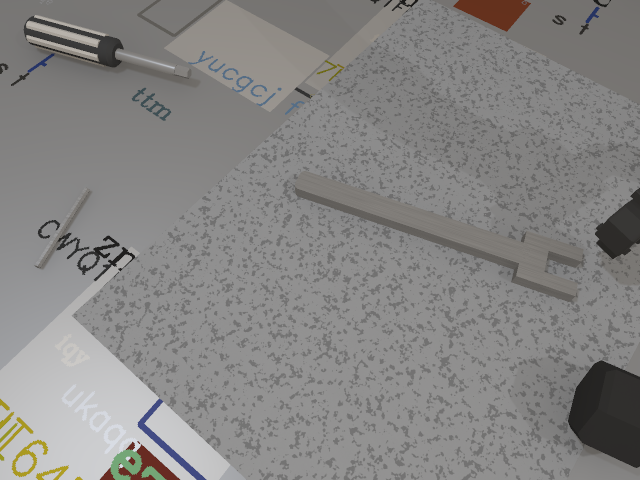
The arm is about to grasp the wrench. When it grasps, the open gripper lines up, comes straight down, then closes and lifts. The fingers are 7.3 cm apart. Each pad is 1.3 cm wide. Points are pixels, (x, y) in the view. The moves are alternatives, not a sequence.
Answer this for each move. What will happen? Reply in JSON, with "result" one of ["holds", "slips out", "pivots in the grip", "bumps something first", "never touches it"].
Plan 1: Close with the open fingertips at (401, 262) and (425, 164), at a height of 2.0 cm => {"result": "never touches it"}
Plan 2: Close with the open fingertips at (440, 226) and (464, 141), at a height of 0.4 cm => {"result": "bumps something first"}
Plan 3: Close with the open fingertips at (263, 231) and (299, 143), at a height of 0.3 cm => {"result": "never touches it"}
